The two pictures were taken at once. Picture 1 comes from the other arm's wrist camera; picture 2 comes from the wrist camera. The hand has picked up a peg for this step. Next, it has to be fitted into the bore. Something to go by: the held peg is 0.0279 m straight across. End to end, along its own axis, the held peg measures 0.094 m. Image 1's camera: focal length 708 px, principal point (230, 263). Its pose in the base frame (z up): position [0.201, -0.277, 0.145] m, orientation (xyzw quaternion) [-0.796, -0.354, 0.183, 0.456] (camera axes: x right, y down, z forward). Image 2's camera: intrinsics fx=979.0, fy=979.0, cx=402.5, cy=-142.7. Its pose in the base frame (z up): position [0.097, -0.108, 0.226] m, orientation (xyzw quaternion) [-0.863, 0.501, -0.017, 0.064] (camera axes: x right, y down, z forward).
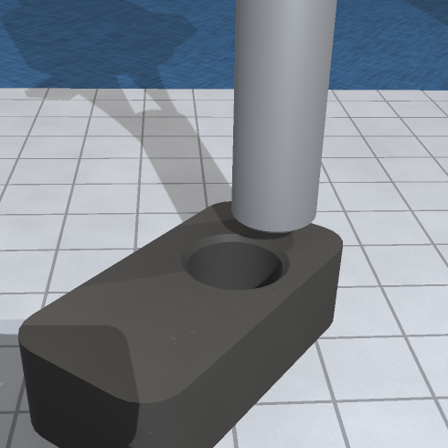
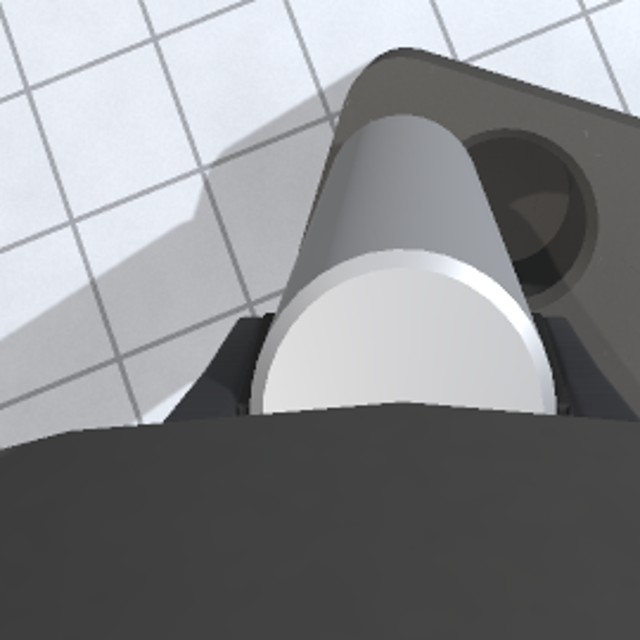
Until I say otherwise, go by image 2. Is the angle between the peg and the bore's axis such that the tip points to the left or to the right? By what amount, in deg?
Left, 2°

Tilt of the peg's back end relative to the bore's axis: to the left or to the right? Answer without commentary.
Right

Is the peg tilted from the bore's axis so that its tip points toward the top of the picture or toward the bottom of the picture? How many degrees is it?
0°

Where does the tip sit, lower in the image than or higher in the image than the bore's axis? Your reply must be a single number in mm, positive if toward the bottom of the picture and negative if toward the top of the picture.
-6.9

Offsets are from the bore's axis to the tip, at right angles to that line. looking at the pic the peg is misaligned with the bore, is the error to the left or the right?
to the left
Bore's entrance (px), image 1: (235, 260)
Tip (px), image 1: (273, 213)
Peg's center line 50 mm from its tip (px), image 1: (282, 63)
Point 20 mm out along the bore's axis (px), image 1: (237, 203)
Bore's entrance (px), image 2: (508, 220)
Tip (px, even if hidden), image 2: (402, 191)
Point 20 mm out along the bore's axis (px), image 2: (516, 248)
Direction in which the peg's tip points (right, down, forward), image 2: [0.00, 0.12, 0.99]
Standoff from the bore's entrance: 8.0 mm
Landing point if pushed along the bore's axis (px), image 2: (404, 182)
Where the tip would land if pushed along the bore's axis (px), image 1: (272, 234)
